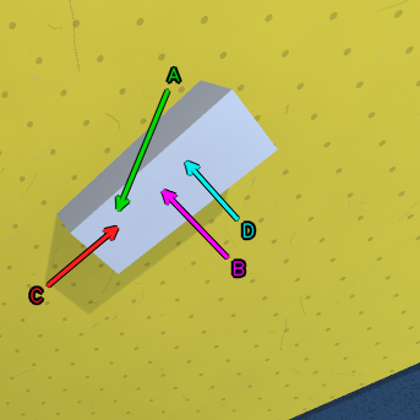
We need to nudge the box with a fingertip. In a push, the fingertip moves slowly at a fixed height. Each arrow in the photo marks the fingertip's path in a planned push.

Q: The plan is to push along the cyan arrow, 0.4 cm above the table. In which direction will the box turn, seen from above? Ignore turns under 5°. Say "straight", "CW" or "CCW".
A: CCW
